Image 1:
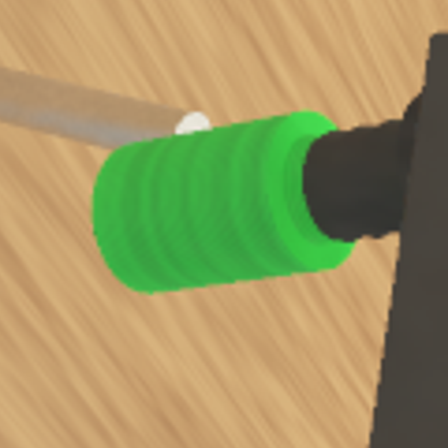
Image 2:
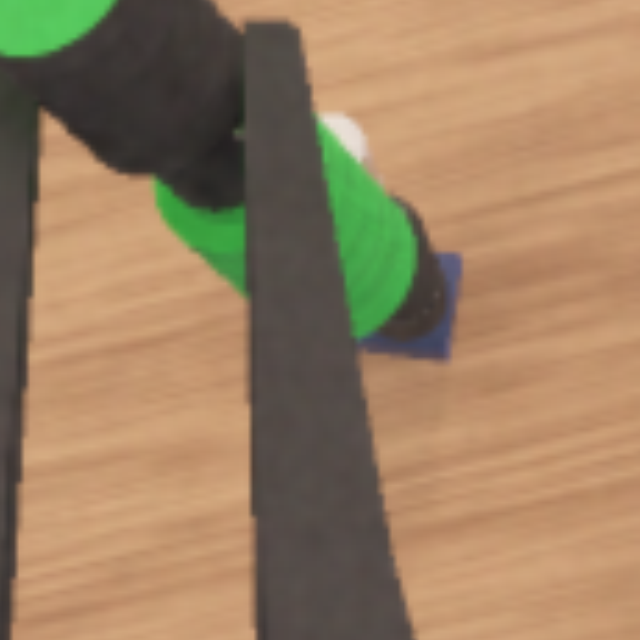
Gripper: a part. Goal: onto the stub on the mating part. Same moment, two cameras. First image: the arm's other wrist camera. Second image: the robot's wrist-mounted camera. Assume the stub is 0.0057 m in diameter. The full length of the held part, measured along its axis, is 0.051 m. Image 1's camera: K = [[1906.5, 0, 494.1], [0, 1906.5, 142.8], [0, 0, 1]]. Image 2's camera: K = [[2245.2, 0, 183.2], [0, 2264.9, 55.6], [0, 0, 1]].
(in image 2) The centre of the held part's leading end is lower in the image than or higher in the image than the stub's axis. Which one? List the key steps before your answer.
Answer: Leading end at [336, 266], stub at [331, 146]
Gap along the axis ≈ 2.3 mm
Pushed straight on, it lands at [339, 271]
Its miss has a component of 125.6 px toward the bottom of the picture
Scale that way ≈ 11.64 px/mm
Offset = 125.6 / 11.64 = 10.8 mm
So: Lower
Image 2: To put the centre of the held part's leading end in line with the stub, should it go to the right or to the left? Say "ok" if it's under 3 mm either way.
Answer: ok
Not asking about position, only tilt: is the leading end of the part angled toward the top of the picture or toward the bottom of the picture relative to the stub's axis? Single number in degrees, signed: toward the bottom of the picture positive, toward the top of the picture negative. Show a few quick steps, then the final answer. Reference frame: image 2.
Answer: Leading end at [336, 266]
30 mm back along its center line: [181, 108]
If it were straight, that would be at [285, 179]
The difference has a component of 82.4 px toward the top of the picture
At about 13.66 px/mm, that's 82.4 / 13.66 = 6.0 mm
Its back end leans asin(6.0 / 30) = 12° that way, so its leading end points toward the bottom of the picture
So: 12
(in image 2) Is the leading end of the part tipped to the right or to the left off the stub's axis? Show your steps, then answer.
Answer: Leading end at [336, 266]
30 mm back along its center line: [181, 108]
If it were straight, that would be at [285, 179]
The difference has a component of 107.3 px to the left
At about 13.84 px/mm, that's 107.3 / 13.84 = 7.8 mm
Its back end leans asin(7.8 / 30) = 15° that way, so its leading end points to the right
So: Right
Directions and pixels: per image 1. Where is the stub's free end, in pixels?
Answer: [192, 141]
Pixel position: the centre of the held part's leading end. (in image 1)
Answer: [142, 218]
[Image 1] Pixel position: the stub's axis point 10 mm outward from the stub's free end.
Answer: [273, 161]
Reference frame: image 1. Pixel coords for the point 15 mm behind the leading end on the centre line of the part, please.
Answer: [270, 197]
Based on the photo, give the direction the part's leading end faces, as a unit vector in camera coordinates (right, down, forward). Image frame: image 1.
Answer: [-0.85, 0.14, 0.50]
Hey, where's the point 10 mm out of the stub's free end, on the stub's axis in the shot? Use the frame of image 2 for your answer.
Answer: [316, 115]
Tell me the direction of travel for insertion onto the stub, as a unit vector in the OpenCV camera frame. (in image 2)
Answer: [0.18, 0.29, 0.94]
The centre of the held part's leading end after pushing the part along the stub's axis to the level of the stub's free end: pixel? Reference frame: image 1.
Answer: [123, 213]
